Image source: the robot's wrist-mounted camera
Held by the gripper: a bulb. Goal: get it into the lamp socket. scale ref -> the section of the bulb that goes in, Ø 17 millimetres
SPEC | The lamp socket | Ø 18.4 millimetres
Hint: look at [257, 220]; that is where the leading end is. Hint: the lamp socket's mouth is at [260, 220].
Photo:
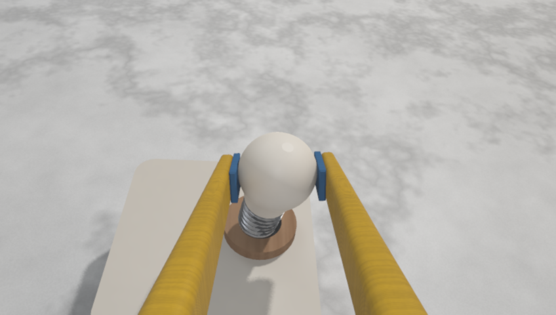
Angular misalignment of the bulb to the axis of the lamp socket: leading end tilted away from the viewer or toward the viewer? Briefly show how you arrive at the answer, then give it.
Leading end at [257, 220]
30 mm back along its center line: [274, 179]
If it were straight, that would be at [261, 170]
The difference has a component of 7.2 px toward the viewer
At about 2.02 px/mm, that's 7.2 / 2.02 = 3.6 mm
Its top leans asin(3.6 / 30) = 7° that way, so its leading end points away from the viewer
Answer: Away

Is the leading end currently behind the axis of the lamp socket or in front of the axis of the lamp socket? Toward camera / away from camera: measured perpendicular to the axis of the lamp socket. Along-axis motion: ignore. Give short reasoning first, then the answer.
Leading end at [257, 220], lamp socket at [260, 220]
Gap along the axis ≈ 5.0 mm
Pushed straight in, it lands at [256, 227]
Its miss has a component of 7.2 px toward the viewer
Scale that way ≈ 1.92 px/mm
Offset = 7.2 / 1.92 = 3.8 mm
Answer: In front

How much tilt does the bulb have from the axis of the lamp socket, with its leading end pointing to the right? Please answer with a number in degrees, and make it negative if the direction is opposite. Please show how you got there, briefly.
Leading end at [257, 220]
30 mm back along its center line: [274, 179]
If it were straight, that would be at [261, 170]
The difference has a component of 13.9 px to the right
At about 2.77 px/mm, that's 13.9 / 2.77 = 5.0 mm
Its top leans asin(5.0 / 30) = 10° that way, so its leading end points to the left
Answer: -10
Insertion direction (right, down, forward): [-0.08, 0.71, 0.70]
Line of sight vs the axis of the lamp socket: 37 degrees
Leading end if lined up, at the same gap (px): [260, 213]
